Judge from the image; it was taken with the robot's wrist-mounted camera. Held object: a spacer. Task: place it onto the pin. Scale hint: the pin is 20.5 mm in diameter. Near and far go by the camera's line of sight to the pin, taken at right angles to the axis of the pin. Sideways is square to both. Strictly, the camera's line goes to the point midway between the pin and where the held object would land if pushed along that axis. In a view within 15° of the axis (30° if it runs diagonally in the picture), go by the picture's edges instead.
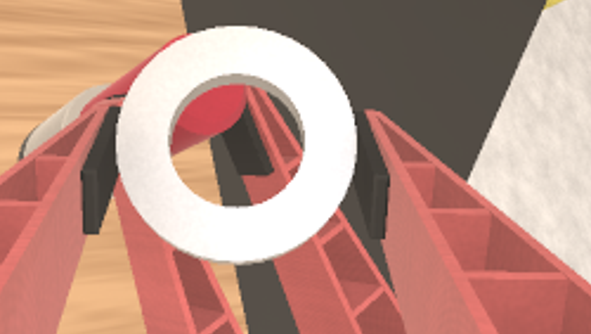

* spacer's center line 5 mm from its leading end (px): (236, 140)
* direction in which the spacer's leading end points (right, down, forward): [-0.03, 0.28, 0.96]
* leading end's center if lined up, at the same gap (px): (238, 60)
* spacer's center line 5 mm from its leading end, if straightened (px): (251, 140)
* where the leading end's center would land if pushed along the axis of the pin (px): (203, 162)
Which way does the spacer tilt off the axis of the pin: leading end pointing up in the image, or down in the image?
down
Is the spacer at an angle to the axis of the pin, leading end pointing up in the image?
no
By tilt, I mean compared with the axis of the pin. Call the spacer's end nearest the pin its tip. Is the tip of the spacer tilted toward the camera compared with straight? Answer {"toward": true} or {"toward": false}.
{"toward": false}
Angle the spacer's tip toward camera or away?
toward
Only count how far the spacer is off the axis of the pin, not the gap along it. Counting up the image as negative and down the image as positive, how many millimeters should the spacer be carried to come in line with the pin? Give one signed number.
-13.5 mm
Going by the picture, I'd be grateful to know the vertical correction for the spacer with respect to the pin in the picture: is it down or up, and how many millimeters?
Up, 13.5 mm
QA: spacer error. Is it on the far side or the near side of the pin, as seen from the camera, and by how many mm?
Near side, 9.1 mm
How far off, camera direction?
9.1 mm too close to the camera.
